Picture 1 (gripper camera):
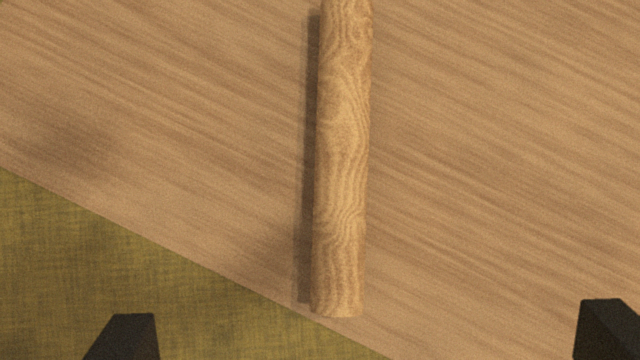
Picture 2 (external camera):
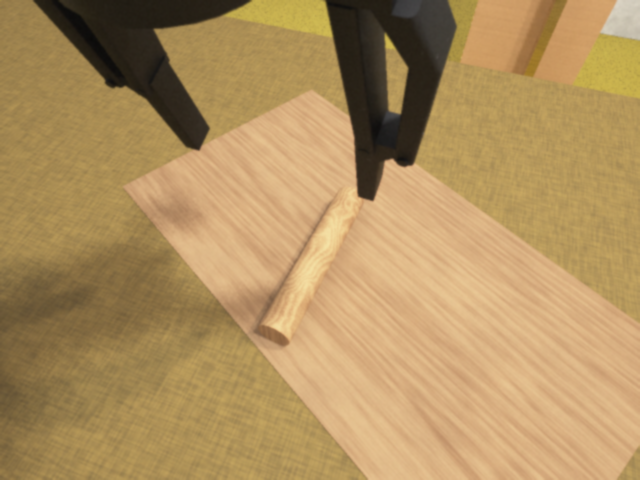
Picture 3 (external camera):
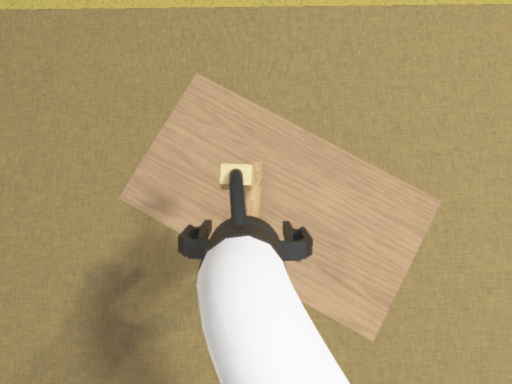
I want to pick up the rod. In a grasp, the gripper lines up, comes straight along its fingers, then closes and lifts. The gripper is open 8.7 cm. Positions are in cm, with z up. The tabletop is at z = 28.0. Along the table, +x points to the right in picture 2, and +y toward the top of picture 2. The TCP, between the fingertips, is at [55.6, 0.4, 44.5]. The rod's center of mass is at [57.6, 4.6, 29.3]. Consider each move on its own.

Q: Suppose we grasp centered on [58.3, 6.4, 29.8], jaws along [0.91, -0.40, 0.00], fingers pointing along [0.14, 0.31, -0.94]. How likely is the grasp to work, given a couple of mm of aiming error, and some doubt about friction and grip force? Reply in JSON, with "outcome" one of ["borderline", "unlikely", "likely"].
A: {"outcome": "likely"}

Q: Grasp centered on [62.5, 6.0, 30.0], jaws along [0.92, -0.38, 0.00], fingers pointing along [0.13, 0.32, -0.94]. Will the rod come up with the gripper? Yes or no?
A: No

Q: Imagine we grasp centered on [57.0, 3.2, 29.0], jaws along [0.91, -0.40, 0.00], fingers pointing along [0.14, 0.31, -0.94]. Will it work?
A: Yes.

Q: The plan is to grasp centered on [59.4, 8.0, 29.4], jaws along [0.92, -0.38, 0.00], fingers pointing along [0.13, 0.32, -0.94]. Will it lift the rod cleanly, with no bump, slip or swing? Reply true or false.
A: true

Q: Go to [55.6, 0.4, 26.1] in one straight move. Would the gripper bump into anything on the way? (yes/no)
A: yes

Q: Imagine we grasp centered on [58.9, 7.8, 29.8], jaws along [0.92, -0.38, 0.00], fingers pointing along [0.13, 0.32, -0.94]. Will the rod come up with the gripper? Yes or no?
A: Yes

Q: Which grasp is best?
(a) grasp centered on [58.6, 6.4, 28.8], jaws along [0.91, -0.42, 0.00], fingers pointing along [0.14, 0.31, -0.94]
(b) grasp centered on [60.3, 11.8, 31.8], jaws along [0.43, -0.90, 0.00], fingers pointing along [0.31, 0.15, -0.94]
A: (a)

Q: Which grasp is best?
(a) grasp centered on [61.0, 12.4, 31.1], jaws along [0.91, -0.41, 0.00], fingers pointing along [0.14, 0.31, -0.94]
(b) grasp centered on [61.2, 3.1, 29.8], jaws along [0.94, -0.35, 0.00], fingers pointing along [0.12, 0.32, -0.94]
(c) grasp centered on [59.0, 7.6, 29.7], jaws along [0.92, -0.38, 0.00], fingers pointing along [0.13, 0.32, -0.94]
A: (c)
